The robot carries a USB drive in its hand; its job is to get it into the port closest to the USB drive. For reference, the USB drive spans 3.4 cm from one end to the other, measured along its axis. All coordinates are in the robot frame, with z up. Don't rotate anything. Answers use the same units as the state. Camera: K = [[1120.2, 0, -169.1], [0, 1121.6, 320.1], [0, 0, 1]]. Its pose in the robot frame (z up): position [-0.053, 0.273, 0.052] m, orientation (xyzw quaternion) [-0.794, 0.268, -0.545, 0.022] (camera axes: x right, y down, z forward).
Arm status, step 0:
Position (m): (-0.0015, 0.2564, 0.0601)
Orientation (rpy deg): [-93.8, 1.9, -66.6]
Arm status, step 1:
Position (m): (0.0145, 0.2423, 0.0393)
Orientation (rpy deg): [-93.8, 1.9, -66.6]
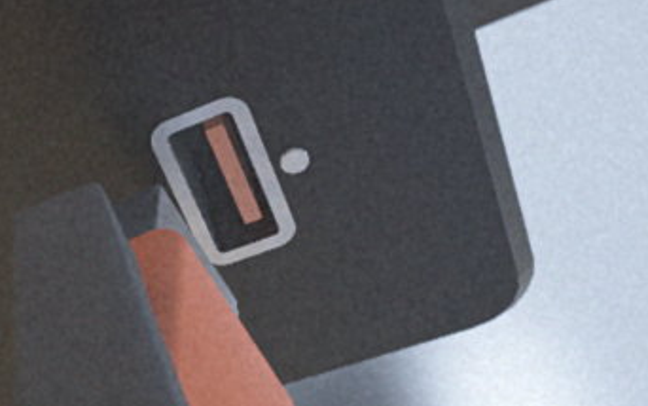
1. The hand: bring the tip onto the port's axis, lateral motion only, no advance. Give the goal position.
(0.0145, 0.2423, 0.0442)
